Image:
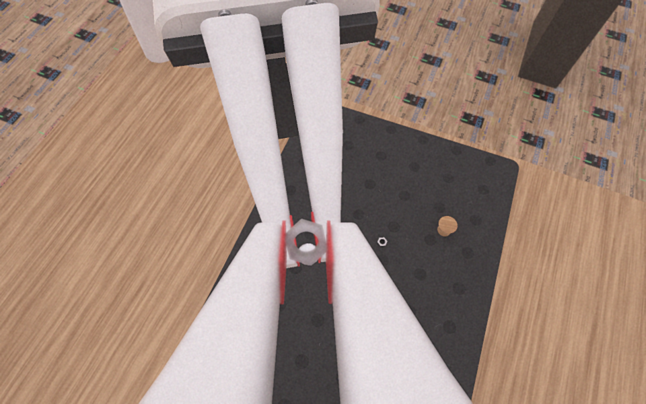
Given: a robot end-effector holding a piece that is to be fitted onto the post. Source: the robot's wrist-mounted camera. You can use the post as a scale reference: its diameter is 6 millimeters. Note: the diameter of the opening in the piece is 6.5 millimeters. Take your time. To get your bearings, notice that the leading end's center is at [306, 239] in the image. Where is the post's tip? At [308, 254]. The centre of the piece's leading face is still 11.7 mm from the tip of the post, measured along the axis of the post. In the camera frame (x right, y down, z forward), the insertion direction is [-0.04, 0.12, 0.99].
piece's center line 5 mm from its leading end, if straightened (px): [306, 238]
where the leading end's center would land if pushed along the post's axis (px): [306, 240]
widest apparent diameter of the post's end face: 20 px
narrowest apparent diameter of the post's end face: 20 px
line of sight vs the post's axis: 0.5°
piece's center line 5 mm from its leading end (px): [306, 244]
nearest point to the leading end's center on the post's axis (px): [309, 254]
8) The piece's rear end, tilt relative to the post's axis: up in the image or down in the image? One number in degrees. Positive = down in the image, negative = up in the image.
15.3
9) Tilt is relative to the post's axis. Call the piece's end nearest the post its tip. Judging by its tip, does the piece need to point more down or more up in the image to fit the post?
down
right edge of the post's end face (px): [318, 254]
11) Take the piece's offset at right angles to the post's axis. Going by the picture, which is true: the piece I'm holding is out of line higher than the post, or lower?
higher
